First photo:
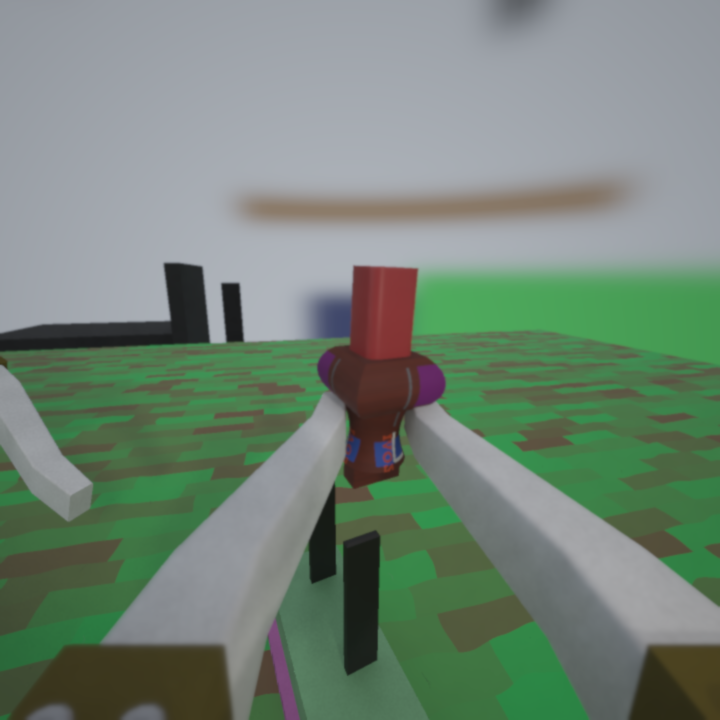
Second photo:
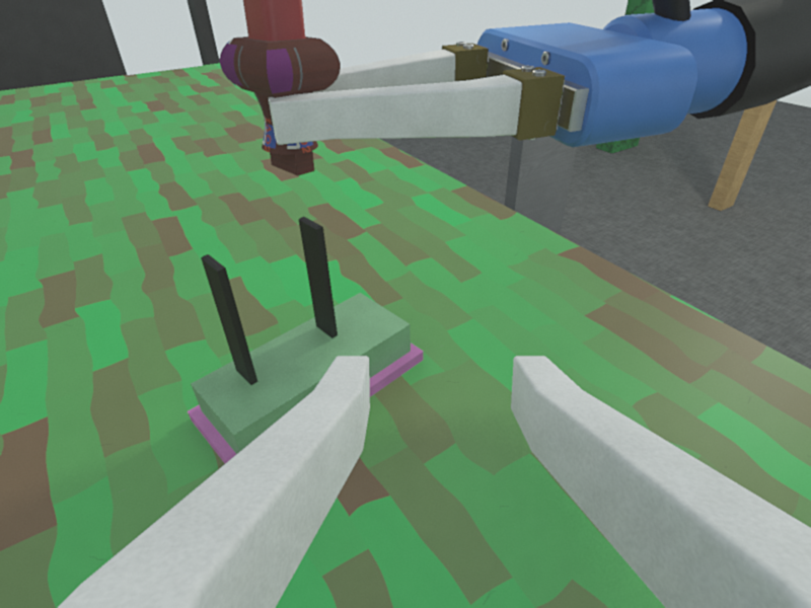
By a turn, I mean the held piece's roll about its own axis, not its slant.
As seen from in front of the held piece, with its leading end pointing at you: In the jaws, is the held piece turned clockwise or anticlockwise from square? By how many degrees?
26 degrees clockwise
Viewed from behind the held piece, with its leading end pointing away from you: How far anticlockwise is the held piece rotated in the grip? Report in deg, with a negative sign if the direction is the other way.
26
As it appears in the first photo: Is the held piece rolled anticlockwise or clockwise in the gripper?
Anticlockwise
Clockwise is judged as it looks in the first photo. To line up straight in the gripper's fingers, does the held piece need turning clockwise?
Yes
